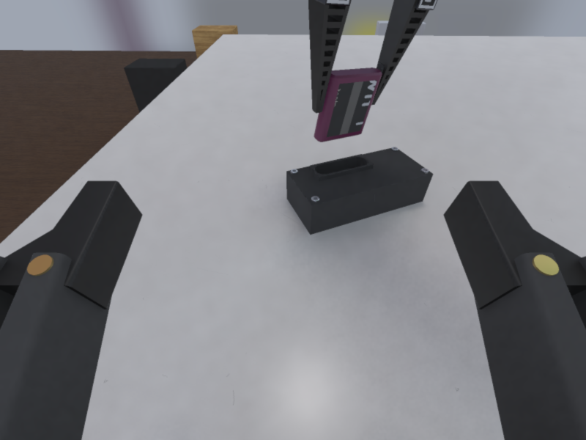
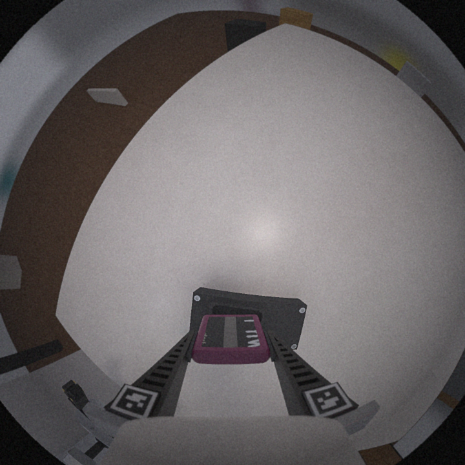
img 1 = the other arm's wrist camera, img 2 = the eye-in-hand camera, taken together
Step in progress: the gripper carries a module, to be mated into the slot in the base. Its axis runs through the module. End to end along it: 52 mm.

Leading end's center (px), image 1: [338, 135]
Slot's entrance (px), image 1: [341, 164]
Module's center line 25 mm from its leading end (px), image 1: [345, 107]
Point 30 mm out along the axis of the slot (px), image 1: [345, 133]
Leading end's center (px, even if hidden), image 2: [230, 320]
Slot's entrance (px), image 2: [236, 315]
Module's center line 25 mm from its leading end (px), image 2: [230, 335]
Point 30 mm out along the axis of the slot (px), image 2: [234, 327]
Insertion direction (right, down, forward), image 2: [0.08, 0.13, 0.99]
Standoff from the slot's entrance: 26.9 mm
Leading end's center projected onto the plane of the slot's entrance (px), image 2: [232, 310]
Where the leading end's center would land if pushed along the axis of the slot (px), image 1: [334, 163]

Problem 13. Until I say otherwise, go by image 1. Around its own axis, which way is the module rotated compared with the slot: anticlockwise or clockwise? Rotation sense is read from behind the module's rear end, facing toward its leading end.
Anticlockwise

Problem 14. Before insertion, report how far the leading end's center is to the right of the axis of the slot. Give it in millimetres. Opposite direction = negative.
-6.2

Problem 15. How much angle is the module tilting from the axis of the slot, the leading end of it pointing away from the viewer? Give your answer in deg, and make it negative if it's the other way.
3

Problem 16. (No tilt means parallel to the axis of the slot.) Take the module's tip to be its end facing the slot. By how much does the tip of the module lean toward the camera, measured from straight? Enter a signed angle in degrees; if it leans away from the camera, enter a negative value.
-3°

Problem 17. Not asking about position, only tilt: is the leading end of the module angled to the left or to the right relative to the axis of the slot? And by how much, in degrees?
Left, 8°

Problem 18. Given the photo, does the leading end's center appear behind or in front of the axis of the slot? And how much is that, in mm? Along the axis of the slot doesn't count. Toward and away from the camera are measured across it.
Behind, 1.4 mm

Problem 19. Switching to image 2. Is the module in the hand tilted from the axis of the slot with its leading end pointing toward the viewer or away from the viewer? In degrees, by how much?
Toward, 7°

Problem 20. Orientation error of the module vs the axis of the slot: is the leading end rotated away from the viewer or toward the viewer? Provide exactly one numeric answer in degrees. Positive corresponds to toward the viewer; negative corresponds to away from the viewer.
7
